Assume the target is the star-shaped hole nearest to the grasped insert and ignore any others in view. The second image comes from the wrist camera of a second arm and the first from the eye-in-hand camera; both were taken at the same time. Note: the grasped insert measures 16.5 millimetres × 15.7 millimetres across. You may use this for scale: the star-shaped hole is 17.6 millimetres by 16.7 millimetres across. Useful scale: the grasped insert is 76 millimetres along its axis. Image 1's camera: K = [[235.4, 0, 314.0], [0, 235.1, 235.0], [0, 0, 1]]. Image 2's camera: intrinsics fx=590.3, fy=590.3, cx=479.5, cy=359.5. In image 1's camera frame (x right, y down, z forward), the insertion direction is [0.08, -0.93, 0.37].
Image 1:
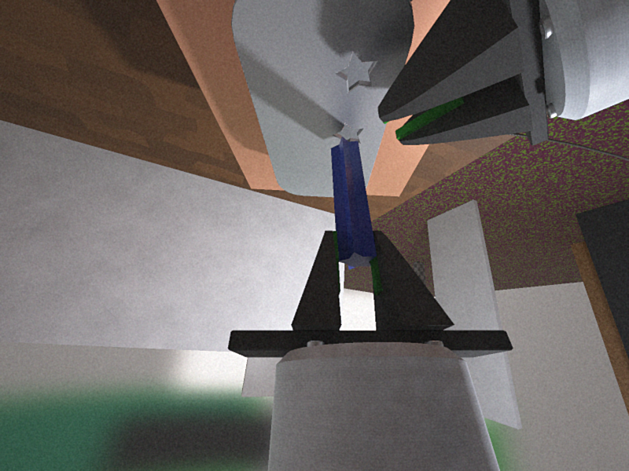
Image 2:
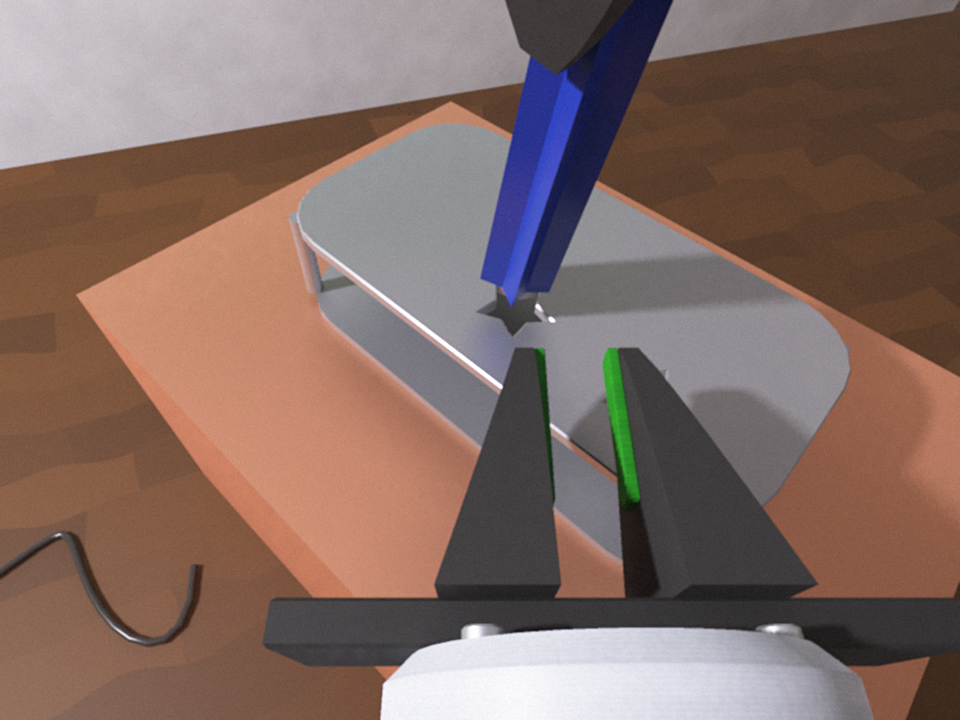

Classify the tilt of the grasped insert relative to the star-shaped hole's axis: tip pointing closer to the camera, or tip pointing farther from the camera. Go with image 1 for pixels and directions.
Farther
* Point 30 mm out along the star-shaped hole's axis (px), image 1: (347, 177)
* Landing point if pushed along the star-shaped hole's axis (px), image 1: (345, 138)
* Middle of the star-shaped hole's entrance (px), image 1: (348, 135)
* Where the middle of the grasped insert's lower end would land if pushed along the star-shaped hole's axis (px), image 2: (513, 298)

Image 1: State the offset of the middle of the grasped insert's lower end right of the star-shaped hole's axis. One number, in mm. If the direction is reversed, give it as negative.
-2

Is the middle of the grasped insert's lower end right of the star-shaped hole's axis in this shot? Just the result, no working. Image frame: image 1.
No

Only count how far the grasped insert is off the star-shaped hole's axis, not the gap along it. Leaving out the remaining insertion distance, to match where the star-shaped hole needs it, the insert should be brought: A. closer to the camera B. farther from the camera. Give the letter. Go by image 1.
A
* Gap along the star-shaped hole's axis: 8 mm

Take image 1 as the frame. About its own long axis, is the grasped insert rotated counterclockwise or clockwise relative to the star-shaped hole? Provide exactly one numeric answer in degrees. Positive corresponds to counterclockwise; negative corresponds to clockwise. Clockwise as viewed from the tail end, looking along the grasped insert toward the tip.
-1

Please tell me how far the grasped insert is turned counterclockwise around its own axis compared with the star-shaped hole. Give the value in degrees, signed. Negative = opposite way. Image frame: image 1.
-1

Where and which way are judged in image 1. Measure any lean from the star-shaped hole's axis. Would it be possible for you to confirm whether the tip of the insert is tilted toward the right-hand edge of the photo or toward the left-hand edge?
It is tilted toward the left-hand edge.

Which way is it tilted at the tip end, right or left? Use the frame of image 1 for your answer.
left
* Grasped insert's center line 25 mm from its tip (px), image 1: (348, 177)
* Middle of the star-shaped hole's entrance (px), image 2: (515, 307)
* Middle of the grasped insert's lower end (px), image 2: (516, 276)
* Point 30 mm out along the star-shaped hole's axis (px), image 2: (529, 206)
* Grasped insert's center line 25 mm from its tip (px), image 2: (538, 204)
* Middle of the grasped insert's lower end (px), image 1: (345, 148)
